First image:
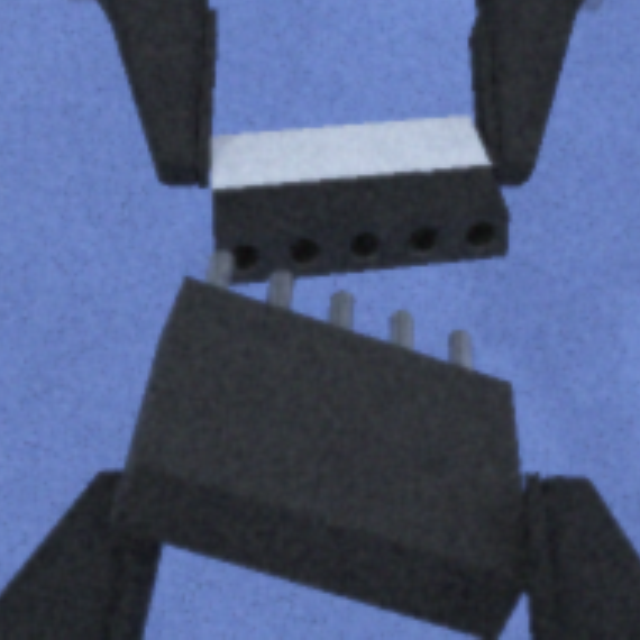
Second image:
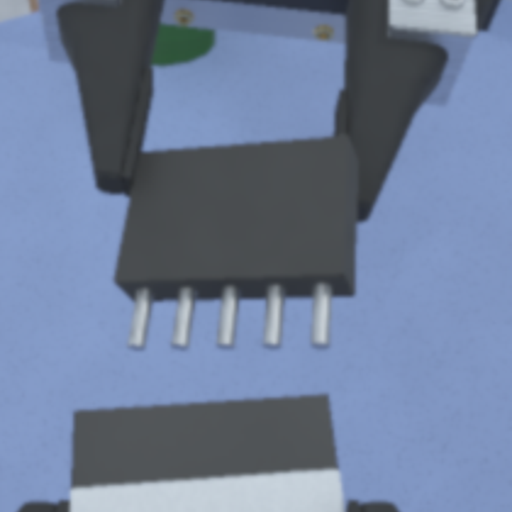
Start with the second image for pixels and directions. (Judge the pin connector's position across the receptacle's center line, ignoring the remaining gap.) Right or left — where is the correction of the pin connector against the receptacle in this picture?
Left
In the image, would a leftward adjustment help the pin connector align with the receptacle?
Yes
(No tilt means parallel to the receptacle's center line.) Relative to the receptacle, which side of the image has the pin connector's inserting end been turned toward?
Left
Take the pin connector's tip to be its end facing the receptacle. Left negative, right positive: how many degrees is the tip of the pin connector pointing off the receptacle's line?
-10°
